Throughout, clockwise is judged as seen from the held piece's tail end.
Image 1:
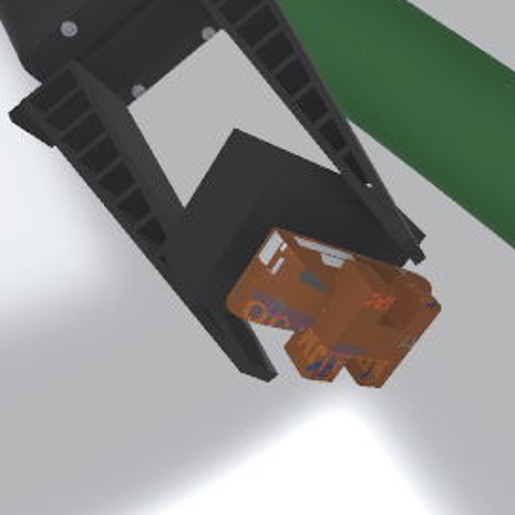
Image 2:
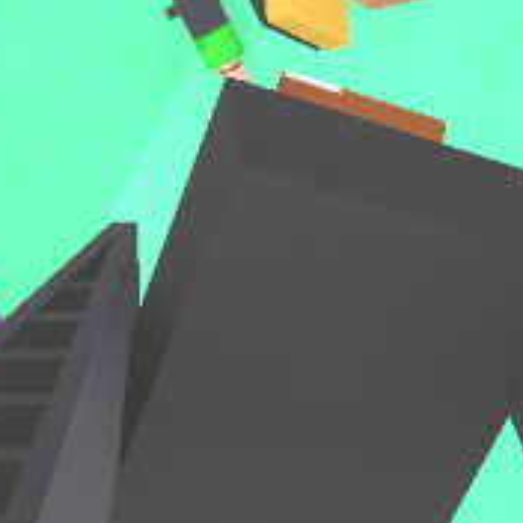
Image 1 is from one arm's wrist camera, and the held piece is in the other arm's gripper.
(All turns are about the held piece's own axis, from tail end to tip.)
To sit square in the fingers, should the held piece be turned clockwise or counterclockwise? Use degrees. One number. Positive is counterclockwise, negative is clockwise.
20.2
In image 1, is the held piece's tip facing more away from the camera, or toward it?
Toward
